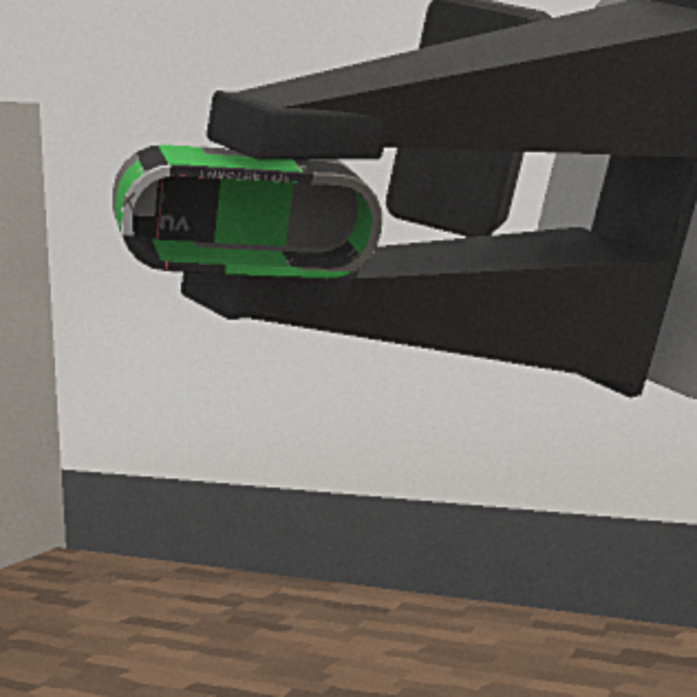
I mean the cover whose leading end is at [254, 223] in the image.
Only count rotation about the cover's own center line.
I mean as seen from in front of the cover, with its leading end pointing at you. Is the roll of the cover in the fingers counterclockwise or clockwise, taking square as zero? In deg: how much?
Counterclockwise, 4°

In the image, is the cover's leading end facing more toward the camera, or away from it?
Toward

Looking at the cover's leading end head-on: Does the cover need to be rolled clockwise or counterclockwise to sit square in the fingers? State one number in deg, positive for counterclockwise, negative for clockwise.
-4

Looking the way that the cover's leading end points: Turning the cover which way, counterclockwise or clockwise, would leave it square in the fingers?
Counterclockwise

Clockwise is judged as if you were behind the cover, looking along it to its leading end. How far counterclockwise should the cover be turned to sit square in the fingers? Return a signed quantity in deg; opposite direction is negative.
4
